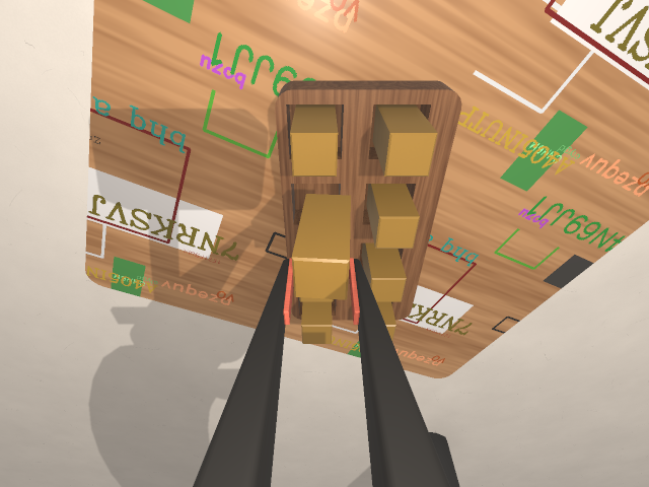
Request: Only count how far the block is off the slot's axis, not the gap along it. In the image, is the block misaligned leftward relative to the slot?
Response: No

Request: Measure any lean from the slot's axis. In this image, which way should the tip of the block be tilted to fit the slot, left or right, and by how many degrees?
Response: Left, 4.5 degrees

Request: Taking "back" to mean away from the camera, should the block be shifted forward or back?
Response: back

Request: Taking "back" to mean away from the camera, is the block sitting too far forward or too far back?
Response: too far forward

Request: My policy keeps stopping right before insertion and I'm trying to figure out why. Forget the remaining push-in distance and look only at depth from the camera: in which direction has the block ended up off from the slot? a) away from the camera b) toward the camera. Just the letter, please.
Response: b
